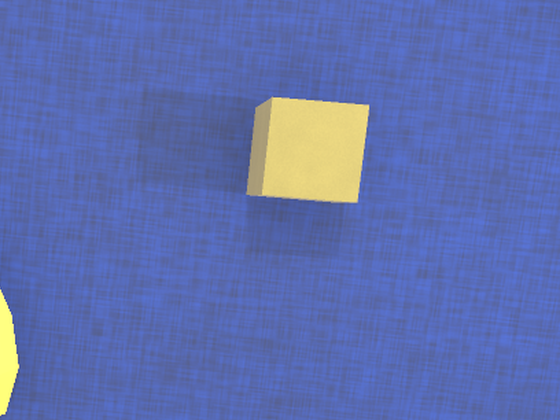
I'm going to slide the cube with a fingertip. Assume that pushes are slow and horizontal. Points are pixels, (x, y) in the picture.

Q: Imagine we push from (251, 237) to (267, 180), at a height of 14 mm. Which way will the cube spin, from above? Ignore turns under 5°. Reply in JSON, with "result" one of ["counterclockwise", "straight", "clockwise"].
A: {"result": "clockwise"}
